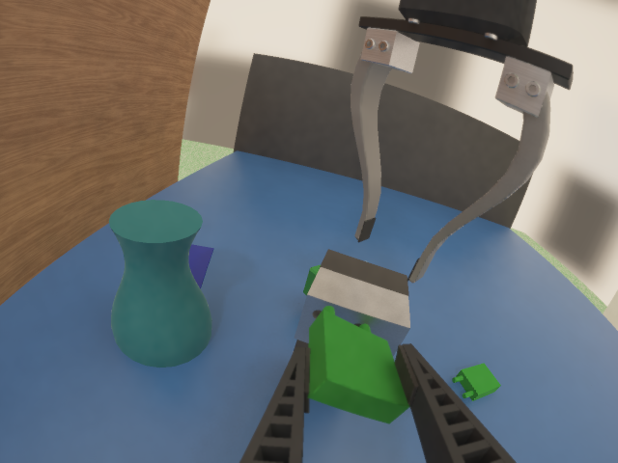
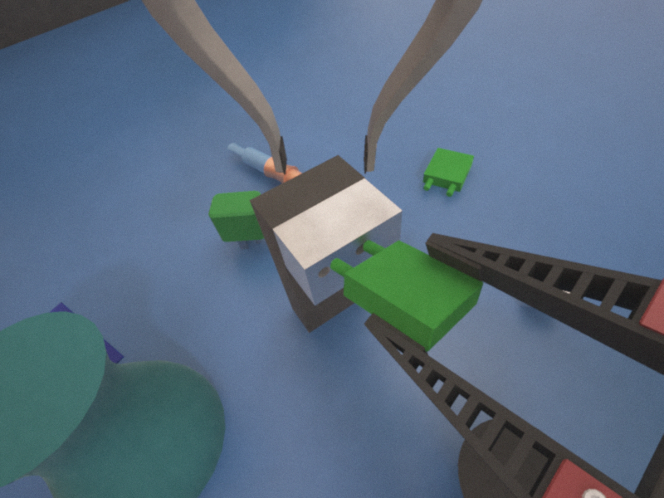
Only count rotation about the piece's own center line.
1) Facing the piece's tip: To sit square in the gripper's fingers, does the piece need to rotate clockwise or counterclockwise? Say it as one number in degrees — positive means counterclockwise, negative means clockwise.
-31
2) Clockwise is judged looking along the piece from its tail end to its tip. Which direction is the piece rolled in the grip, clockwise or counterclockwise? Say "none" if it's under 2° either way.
Clockwise
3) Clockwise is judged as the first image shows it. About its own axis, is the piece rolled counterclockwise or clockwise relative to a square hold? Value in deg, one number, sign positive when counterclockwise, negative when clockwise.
-31
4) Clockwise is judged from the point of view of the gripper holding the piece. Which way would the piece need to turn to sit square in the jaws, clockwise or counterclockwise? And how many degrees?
Counterclockwise, 31°
